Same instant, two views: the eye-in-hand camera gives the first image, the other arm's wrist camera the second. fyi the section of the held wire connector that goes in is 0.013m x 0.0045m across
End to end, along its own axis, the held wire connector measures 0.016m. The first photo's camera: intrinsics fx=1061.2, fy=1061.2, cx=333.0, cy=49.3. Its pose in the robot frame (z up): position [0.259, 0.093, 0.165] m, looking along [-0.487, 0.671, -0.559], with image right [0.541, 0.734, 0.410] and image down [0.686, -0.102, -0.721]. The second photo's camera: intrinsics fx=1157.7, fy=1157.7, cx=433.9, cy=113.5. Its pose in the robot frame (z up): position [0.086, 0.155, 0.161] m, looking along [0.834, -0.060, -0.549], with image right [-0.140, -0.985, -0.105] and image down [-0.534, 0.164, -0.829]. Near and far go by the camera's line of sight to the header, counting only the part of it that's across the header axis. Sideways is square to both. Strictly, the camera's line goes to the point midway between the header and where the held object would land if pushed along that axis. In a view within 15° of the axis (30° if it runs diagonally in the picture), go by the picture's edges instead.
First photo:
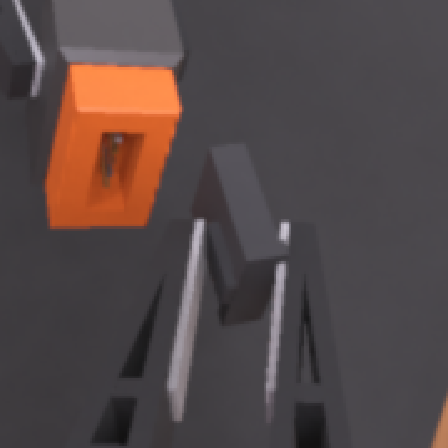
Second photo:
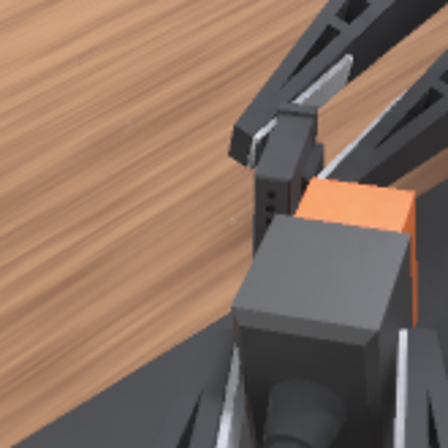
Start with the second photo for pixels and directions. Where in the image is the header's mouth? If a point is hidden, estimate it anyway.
(367, 248)

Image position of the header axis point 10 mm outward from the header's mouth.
(387, 194)

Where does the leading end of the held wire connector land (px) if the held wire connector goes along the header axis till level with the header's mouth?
(267, 228)

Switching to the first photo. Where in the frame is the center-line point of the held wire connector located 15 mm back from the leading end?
(250, 281)

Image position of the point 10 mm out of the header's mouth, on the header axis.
(124, 237)

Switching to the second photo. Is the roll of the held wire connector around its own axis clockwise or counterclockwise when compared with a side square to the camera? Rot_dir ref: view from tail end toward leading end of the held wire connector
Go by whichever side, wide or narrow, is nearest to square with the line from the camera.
Clockwise

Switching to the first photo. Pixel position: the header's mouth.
(113, 172)

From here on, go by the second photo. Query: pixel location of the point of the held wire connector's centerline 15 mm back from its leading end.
(295, 156)

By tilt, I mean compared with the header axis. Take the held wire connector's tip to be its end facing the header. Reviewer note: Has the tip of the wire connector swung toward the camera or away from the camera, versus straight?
The tip has swung 8° toward the camera.

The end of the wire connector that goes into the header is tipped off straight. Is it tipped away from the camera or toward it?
toward

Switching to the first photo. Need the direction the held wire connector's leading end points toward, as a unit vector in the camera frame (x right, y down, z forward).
[-0.33, -0.74, 0.59]

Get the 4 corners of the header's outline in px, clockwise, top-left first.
(102, 131), (146, 133), (124, 210), (83, 210)

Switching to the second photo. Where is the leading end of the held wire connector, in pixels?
(270, 222)

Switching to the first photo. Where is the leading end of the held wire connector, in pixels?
(216, 175)

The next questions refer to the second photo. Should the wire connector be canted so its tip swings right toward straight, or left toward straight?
Left

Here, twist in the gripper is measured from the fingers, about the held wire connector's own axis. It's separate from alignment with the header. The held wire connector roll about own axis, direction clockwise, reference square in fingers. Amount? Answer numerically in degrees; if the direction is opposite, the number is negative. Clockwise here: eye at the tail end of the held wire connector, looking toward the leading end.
16

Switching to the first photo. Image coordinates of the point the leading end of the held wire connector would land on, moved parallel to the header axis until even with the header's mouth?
(214, 169)

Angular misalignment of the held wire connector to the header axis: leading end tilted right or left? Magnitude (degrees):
Left, 4°

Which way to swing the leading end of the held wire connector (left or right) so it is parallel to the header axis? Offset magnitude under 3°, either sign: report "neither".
Right

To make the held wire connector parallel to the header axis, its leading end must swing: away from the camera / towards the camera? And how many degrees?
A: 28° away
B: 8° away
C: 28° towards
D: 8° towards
B

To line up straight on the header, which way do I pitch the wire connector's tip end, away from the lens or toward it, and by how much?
Away from the lens, 8°
